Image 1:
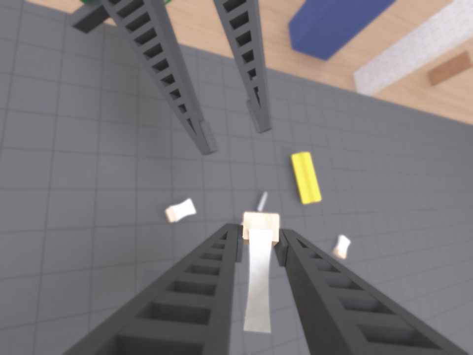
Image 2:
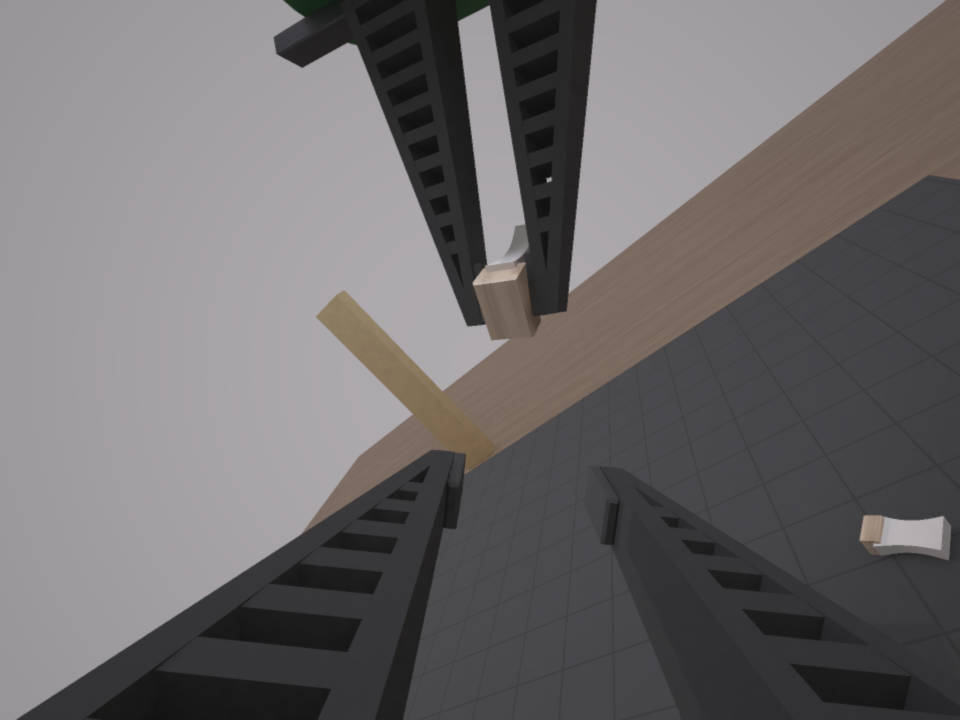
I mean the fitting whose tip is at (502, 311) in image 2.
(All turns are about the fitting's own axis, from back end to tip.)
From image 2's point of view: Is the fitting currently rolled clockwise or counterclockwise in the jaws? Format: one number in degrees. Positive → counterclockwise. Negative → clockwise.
-4
